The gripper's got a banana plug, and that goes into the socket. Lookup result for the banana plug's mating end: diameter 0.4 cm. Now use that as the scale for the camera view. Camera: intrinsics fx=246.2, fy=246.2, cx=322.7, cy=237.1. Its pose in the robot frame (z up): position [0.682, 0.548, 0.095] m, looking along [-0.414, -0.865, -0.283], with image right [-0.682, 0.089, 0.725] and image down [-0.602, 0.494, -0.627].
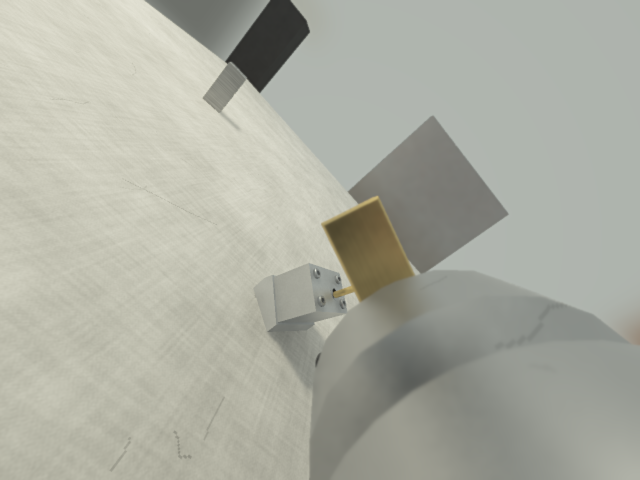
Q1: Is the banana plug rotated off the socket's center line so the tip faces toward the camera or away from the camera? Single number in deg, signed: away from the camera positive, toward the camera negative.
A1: 0
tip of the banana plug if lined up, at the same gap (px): (334, 291)
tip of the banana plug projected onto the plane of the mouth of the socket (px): (334, 295)
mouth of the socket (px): (334, 292)
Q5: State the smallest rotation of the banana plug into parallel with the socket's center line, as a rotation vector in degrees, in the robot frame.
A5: [-1, -1, 0]
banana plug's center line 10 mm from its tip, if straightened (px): (348, 290)
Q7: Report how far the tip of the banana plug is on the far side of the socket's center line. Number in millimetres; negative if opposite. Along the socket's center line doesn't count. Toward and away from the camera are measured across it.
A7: -2
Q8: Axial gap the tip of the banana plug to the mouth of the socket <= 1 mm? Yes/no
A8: yes
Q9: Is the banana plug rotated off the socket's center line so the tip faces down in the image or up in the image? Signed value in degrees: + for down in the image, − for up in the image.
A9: 2
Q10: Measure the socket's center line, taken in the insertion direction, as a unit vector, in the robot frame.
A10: [0.16, -0.27, -0.95]
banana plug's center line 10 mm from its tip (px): (348, 290)
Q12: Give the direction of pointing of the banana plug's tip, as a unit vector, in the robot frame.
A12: [0.14, -0.26, -0.96]
